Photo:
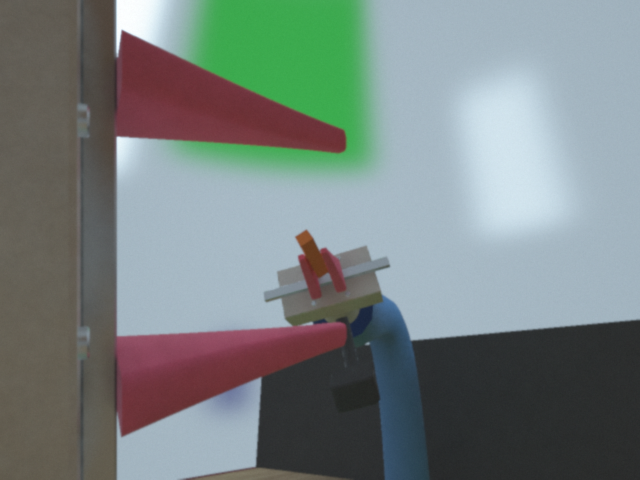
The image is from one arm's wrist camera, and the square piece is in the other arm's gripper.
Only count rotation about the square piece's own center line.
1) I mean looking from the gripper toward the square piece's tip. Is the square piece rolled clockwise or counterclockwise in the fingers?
clockwise

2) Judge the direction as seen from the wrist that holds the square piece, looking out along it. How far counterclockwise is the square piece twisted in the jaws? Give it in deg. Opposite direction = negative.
-20

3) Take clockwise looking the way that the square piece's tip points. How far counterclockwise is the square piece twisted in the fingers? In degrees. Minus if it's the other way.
-20

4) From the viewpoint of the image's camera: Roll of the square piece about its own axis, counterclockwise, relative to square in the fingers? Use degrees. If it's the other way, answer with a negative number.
20
